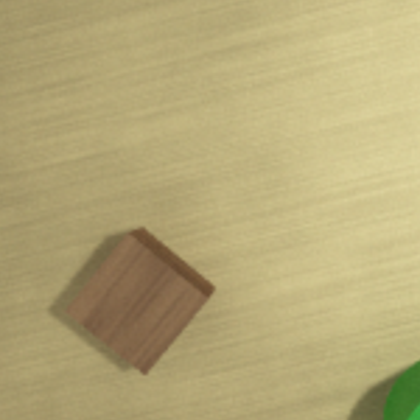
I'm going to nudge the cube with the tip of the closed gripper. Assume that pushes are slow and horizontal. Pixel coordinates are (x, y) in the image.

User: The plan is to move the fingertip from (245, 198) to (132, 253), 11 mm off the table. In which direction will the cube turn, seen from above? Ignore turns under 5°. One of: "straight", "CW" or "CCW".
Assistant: CCW
